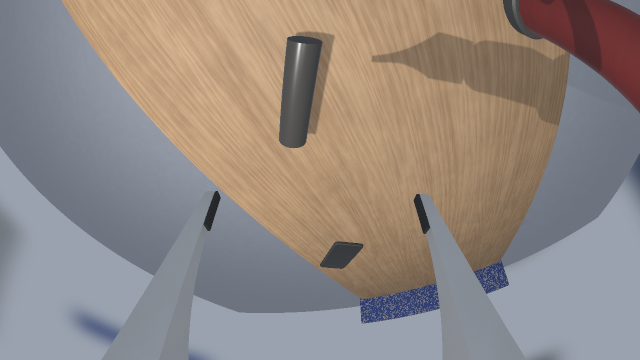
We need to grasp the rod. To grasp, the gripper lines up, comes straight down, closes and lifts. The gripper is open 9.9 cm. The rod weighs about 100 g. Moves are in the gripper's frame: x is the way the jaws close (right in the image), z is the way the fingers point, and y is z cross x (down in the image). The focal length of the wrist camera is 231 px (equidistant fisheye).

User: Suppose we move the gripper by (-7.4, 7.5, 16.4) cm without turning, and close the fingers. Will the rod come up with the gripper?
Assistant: No
